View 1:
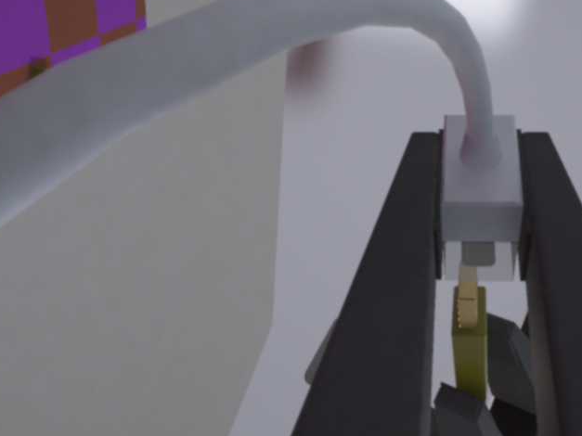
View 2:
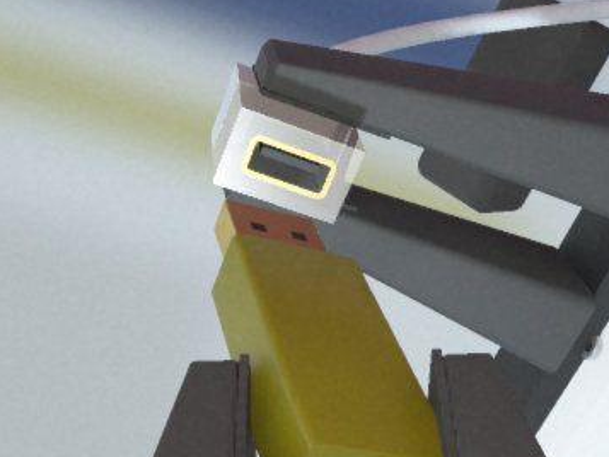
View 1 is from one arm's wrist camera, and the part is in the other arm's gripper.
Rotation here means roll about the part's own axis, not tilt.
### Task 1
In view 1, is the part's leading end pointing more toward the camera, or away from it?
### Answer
toward
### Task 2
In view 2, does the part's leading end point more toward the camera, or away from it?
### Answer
away
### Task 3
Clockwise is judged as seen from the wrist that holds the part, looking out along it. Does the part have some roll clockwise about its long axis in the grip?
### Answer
yes
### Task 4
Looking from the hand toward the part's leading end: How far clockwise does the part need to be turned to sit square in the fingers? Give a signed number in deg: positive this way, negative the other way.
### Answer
-23
